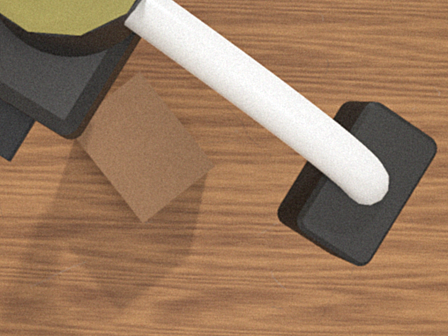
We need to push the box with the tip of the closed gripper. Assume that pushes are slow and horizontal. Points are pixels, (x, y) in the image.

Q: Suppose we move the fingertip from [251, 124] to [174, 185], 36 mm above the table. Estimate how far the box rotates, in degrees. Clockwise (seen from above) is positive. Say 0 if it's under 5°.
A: 38
